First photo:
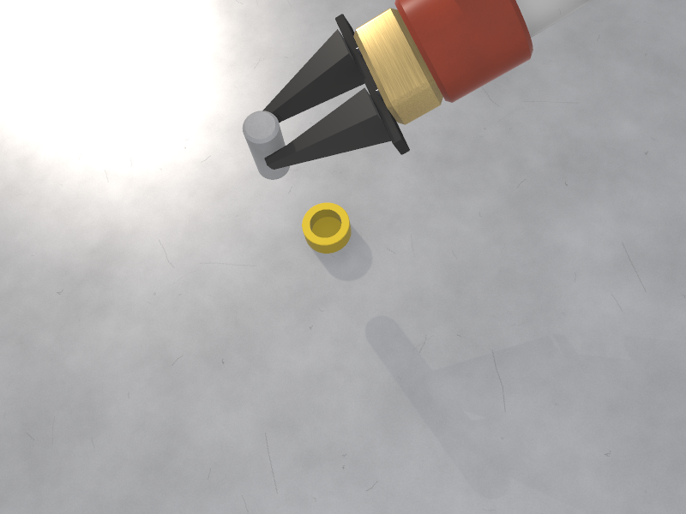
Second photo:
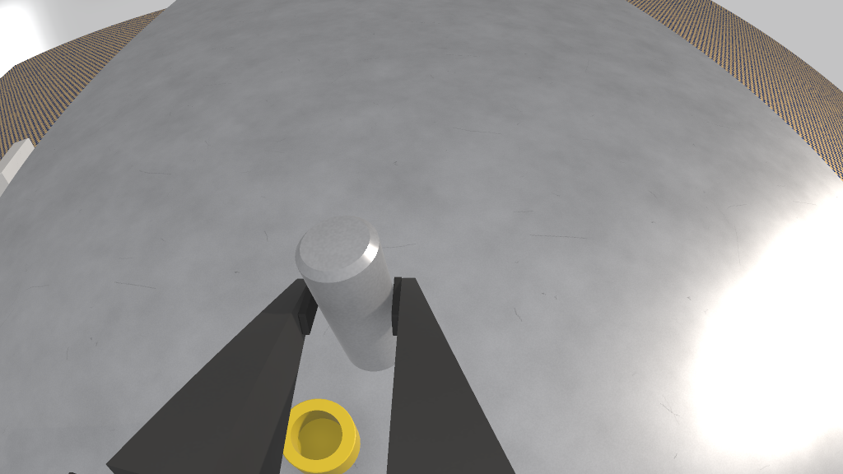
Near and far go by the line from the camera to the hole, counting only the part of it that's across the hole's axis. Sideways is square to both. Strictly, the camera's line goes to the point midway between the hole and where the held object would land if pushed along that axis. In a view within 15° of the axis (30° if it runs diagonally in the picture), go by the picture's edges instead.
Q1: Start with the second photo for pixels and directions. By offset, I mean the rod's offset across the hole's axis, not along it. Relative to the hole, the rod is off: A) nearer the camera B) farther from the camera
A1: B
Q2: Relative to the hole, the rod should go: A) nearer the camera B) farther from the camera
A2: A
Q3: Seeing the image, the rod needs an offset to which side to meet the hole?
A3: The left
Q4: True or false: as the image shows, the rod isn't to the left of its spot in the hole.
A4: True
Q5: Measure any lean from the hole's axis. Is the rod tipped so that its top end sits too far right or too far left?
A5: left
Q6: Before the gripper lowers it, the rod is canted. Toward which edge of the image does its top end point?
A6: Left
